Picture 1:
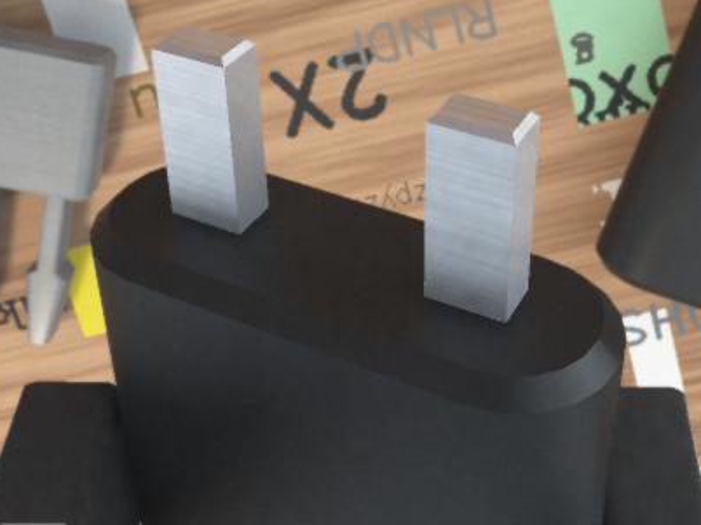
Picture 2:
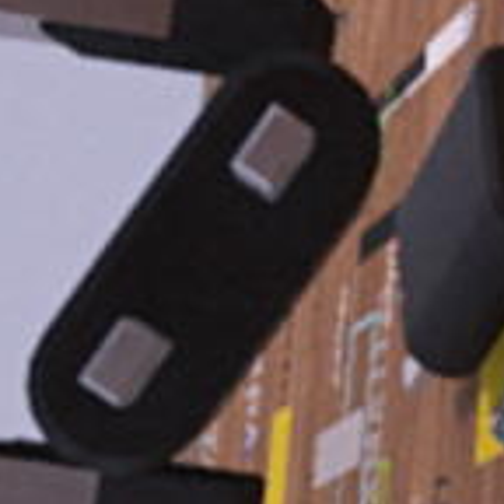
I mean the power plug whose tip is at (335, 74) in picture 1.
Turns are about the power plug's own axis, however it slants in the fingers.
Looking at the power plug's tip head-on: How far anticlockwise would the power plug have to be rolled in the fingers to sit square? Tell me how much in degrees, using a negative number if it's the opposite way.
+26

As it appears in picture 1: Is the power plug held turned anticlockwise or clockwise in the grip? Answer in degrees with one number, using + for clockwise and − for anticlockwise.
+26

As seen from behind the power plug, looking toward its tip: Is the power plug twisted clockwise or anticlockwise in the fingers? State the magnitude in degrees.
anticlockwise, 26 deg
